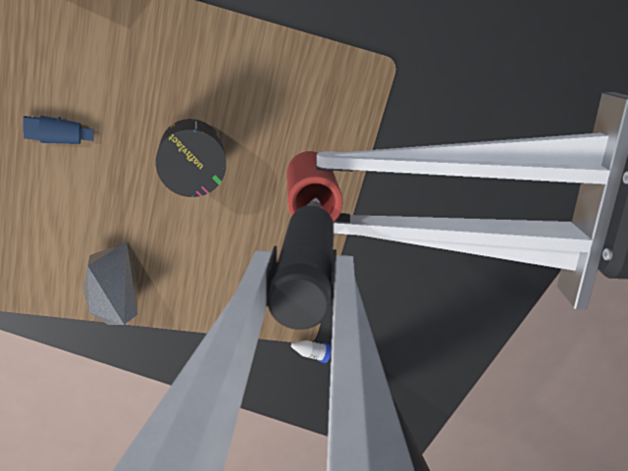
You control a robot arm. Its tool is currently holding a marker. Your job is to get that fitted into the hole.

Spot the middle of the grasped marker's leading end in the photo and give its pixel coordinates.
(315, 200)
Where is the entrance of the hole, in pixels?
(315, 203)
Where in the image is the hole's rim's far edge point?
(319, 221)
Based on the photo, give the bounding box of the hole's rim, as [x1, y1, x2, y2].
[295, 183, 335, 222]
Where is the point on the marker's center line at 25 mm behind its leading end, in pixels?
(312, 221)
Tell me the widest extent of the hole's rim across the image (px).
41
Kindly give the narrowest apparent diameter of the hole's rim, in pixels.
38
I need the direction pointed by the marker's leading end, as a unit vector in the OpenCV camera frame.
[0.06, -0.37, 0.93]
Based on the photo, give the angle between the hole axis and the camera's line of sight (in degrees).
18.8
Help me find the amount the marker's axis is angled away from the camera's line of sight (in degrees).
18.2
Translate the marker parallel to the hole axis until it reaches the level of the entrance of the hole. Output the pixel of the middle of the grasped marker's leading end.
(315, 197)
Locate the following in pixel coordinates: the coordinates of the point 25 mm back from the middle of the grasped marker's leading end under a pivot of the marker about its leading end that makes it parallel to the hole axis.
(320, 221)
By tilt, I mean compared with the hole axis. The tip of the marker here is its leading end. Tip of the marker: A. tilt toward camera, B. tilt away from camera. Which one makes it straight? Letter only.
A
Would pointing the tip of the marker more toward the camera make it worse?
No
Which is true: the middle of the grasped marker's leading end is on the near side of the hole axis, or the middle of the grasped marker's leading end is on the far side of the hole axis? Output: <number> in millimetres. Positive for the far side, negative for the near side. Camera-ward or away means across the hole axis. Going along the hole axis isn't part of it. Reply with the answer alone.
-2.4
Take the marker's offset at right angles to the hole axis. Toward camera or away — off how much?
2.4 mm toward the camera.
